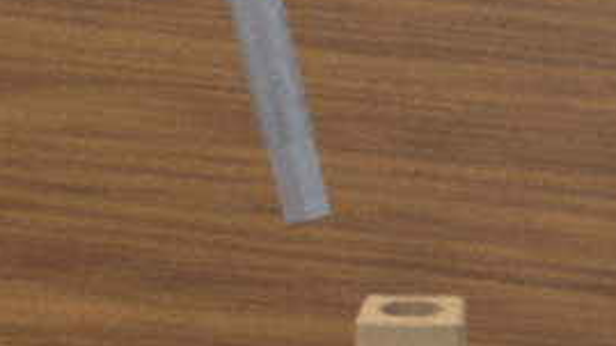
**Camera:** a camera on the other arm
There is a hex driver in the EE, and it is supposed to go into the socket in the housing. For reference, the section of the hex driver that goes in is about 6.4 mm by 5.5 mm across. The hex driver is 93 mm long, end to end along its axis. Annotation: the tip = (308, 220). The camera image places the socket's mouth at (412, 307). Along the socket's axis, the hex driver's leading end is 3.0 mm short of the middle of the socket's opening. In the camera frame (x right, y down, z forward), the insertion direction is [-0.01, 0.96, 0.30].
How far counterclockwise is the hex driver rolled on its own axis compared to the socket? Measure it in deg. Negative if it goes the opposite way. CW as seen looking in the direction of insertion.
-18
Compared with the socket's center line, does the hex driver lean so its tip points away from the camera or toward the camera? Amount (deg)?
2 deg toward
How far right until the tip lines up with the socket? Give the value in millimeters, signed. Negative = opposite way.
11.3
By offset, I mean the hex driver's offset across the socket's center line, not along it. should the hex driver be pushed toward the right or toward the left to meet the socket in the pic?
toward the right
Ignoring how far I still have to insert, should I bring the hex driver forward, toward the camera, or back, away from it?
I should bring it forward.
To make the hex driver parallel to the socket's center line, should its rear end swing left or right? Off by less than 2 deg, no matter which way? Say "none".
Right
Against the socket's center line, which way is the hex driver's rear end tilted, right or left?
Left
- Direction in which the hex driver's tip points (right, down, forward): [0.19, 0.94, 0.29]
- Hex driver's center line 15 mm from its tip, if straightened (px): (304, 97)
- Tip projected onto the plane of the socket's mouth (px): (309, 244)
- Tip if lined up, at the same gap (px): (411, 279)
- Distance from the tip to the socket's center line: 32.2 mm
